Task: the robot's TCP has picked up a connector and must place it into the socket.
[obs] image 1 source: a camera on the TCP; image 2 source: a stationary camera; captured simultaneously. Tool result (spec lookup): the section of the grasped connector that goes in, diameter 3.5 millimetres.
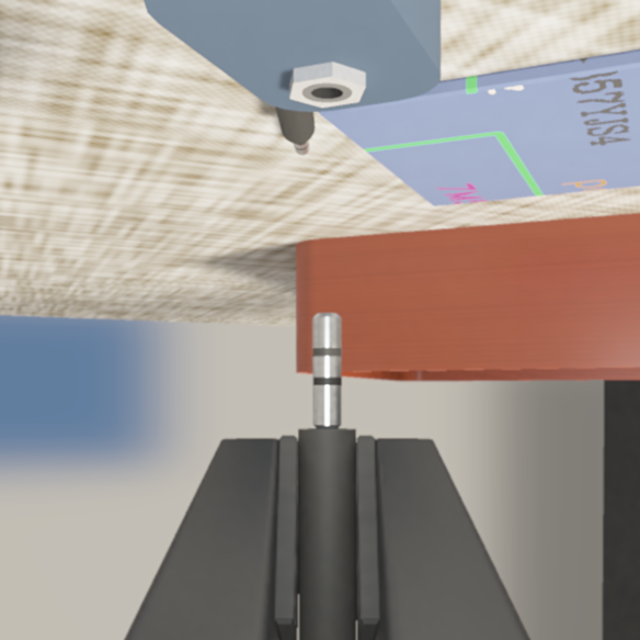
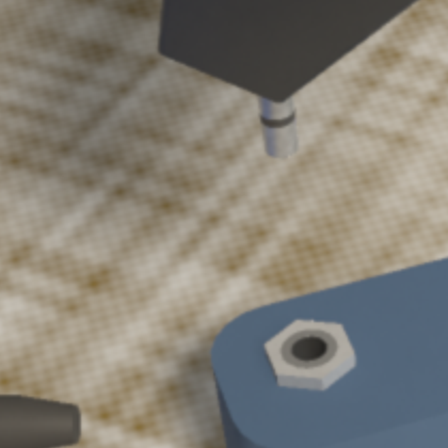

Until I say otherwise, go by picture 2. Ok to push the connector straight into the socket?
Yes. It's lined up and straight, so push it straight in.
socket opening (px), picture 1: (327, 92)
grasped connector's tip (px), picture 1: (327, 314)
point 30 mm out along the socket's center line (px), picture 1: (327, 341)
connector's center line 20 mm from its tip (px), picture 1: (327, 478)
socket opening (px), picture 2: (309, 348)
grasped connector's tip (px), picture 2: (282, 151)
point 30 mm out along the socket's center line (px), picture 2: (278, 124)
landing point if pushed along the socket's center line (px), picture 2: (309, 348)
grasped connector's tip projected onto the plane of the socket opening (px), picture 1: (327, 92)
